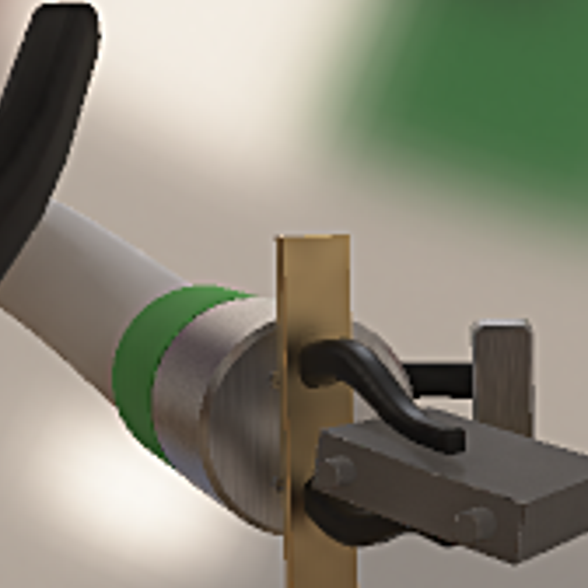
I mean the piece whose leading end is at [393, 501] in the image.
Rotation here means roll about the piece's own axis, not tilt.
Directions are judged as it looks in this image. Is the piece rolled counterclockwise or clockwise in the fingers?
clockwise
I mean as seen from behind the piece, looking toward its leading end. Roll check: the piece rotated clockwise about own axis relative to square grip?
no
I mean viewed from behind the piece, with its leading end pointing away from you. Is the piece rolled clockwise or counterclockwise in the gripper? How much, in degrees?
counterclockwise, 11°
